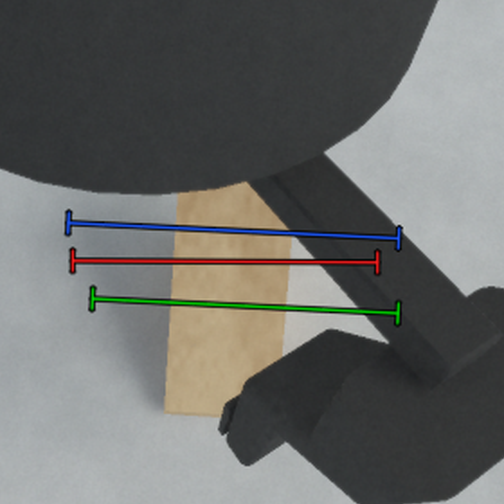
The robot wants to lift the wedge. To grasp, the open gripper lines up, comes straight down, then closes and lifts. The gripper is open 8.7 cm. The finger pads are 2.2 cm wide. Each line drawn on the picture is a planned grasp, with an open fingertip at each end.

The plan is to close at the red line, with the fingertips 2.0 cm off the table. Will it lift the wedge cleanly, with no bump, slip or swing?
Yes.
